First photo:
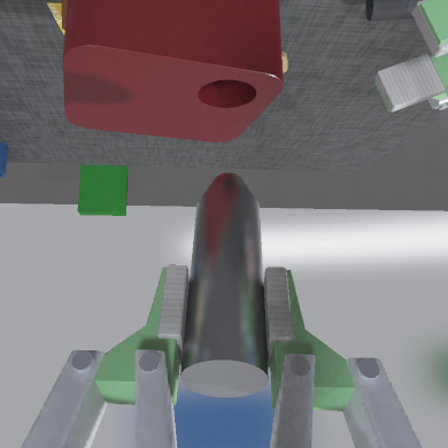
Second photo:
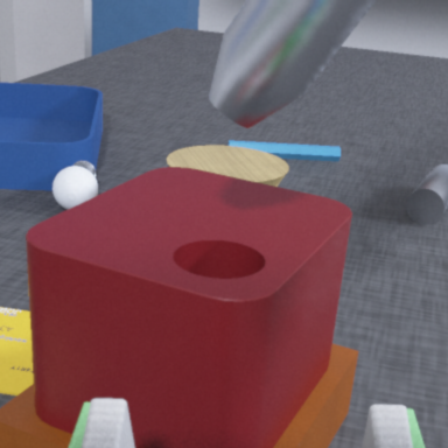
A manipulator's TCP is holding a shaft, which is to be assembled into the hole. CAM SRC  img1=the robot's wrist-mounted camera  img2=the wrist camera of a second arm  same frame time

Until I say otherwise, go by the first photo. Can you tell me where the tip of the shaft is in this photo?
[228, 184]

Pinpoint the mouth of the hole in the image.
[227, 94]

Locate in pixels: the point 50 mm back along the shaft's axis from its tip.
[225, 309]

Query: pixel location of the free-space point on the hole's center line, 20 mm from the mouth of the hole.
[227, 144]

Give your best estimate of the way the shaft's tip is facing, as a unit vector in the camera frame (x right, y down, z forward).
[0.03, -0.69, 0.72]

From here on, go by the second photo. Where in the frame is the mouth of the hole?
[219, 258]

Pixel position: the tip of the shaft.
[229, 111]

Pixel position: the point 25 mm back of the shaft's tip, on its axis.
[301, 13]

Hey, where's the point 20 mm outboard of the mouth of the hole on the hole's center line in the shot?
[225, 177]

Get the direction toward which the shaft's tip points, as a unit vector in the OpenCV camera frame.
[-0.58, 0.72, 0.38]

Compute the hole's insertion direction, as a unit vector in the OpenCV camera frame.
[-0.07, 0.90, 0.44]

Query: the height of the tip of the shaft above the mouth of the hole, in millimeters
34.9 mm

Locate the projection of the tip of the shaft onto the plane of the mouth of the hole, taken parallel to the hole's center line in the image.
[219, 258]

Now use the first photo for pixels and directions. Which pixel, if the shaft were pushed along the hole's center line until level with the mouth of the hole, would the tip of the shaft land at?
[227, 94]

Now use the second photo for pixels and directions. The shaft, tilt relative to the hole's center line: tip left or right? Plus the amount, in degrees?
Left, 31.6°

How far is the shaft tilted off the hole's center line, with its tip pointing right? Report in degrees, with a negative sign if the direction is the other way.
-31.6

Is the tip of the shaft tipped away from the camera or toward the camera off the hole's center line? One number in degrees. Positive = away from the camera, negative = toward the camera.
1.4
